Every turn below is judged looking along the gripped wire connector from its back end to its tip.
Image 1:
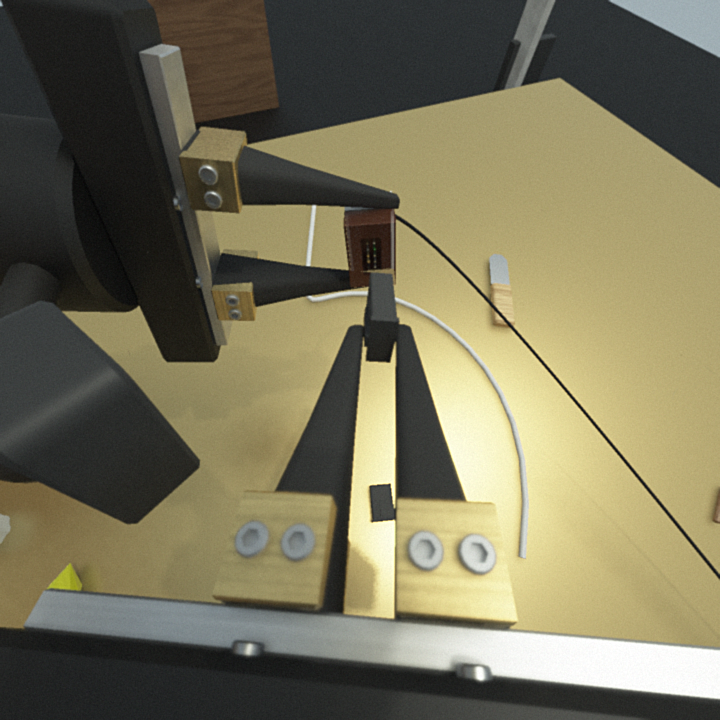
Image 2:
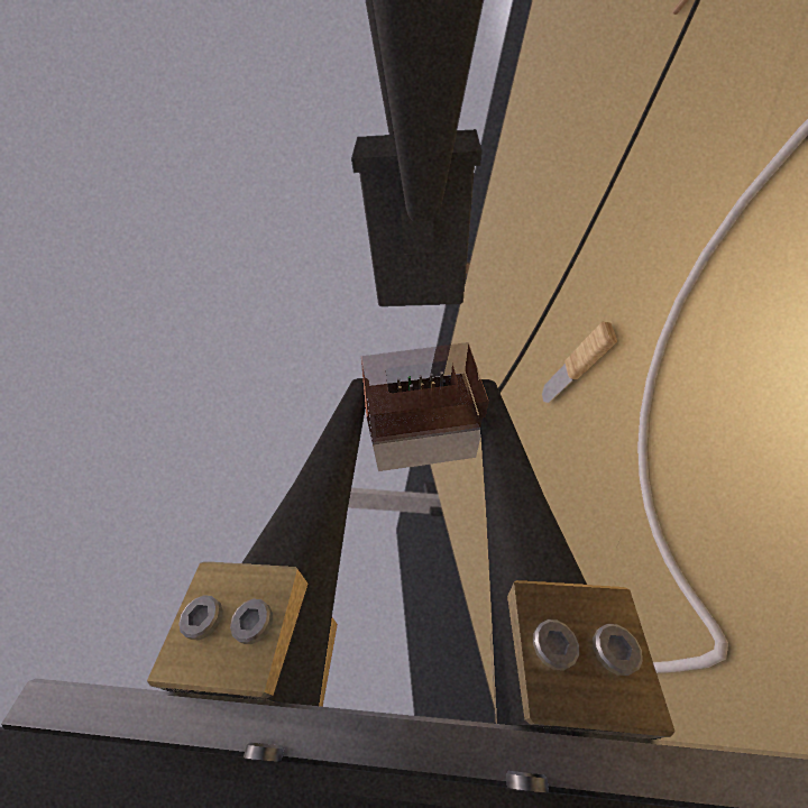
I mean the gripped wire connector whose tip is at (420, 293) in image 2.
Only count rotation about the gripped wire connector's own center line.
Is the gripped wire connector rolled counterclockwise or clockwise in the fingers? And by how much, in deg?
clockwise, 9 degrees
